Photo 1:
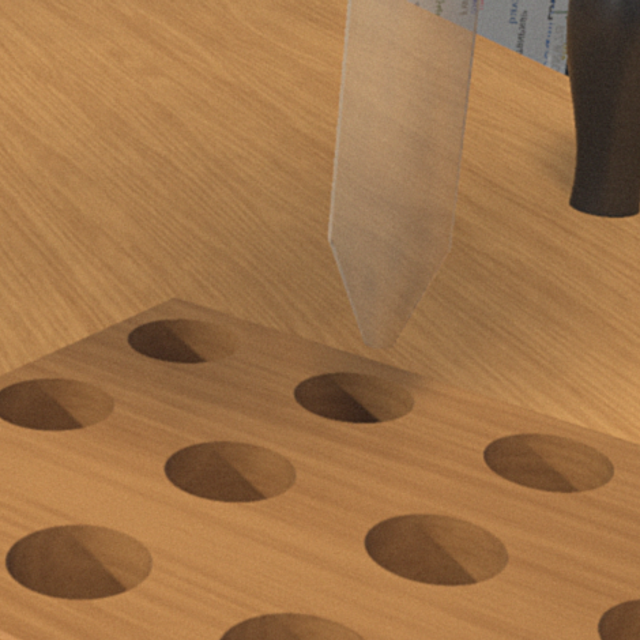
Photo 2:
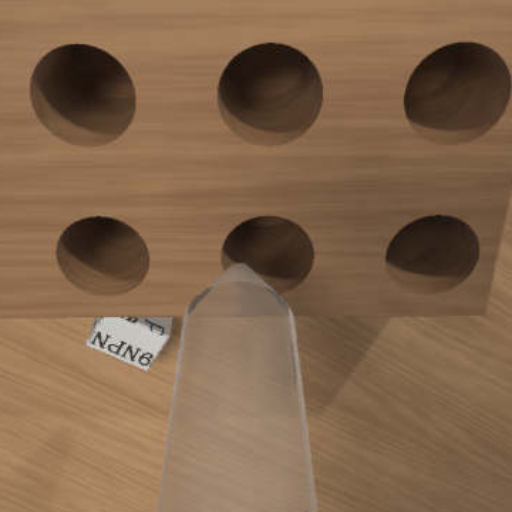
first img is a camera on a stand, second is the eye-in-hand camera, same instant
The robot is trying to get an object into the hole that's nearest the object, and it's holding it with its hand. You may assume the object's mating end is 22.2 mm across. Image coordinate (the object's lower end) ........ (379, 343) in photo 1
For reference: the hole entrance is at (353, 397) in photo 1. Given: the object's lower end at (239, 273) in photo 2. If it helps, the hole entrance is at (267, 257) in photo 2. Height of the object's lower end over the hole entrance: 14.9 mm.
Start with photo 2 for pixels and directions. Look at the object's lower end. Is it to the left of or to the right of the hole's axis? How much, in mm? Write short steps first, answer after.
Tip at (239, 273), hole at (267, 257)
Gap along the axis ≈ 14.9 mm
Pushed straight in, it lands at (239, 240)
Its miss has a component of 27.4 px to the left
Scale that way ≈ 4.02 px/mm
Offset = 27.4 / 4.02 = 6.8 mm
=> 6.8 mm left

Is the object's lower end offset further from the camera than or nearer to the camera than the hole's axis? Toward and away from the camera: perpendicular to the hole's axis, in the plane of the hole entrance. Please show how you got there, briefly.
Photo 2: tip at (239, 273), hole at (267, 257)
Photo 1: tip at (379, 343), hole at (353, 397)
Let g be the gap along the axis, d the offset away from photo 2's camera, and s the offset to the right in photo 2
s ≈ -6.8 mm
In photo 2 it looks 3.3 mm out along the axis: 0.52 g + 0.85 d + 0.04 s = 3.3
In photo 1 it looks 10.4 mm out along the axis: 0.91 g + 0.37 d + 0.19 s = 10.4
Solving: g = 14.8 mm, d = -4.9 mm
=> nearer

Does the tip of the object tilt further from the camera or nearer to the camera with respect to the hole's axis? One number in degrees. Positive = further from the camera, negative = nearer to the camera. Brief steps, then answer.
Tip at (239, 273)
50 mm back along its center line: (237, 449)
If it were straight, that would be at (237, 448)
The difference has a component of 0.4 px further from the camera
At about 4.65 px/mm, that's 0.4 / 4.65 = 0.1 mm
Its tail end leans asin(0.1 / 50) = 0° that way
=> 0

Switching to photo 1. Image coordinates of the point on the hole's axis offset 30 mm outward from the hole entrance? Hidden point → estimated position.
(367, 251)

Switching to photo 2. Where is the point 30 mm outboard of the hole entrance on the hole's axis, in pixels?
(272, 331)

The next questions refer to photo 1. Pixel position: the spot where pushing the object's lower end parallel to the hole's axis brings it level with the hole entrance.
(372, 415)
